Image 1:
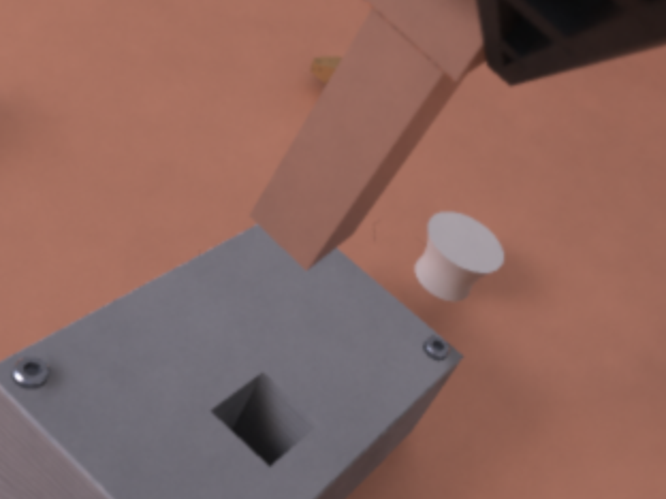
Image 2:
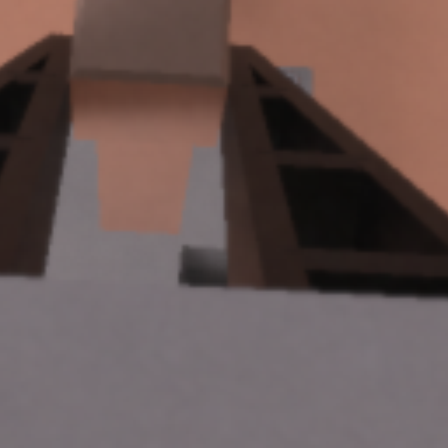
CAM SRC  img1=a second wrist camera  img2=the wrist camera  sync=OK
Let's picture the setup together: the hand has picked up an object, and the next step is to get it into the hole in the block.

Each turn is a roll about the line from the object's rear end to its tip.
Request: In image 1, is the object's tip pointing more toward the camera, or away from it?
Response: Away
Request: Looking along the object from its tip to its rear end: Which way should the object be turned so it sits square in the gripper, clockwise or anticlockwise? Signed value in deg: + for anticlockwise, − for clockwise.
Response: 0
